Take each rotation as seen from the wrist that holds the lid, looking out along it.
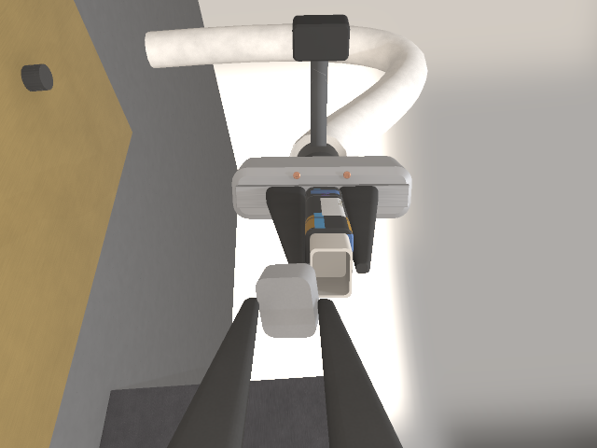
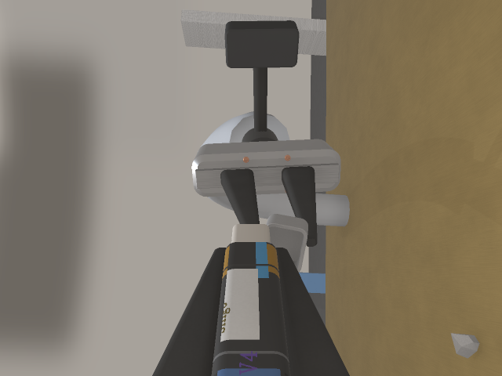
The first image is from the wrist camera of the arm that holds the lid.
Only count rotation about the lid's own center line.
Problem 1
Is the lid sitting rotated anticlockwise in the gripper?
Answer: Yes

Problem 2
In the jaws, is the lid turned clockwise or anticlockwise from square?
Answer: Anticlockwise

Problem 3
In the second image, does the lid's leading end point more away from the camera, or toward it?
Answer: Toward
